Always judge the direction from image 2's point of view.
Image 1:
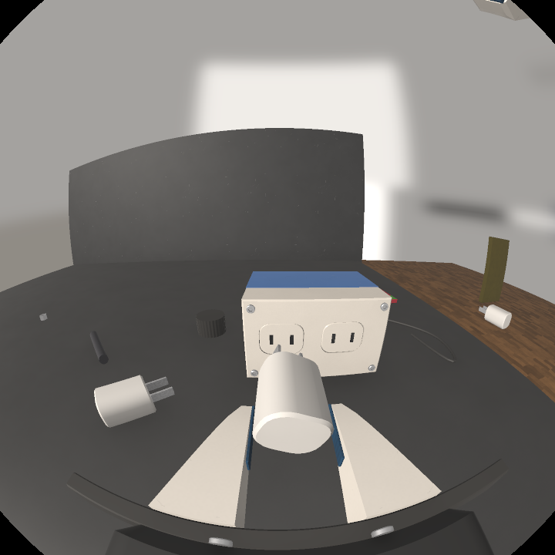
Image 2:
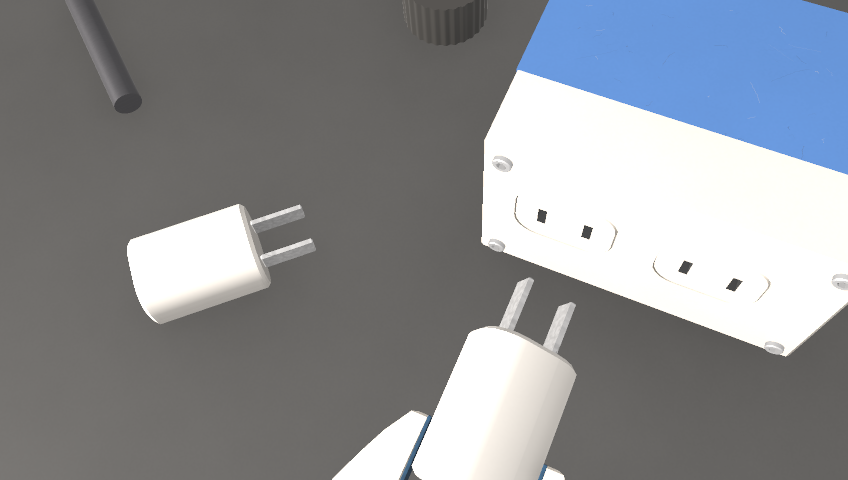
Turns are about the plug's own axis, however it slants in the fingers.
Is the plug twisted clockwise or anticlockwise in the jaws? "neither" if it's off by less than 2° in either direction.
Clockwise
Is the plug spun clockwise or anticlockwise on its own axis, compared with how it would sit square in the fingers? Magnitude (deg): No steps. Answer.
Clockwise, 25°
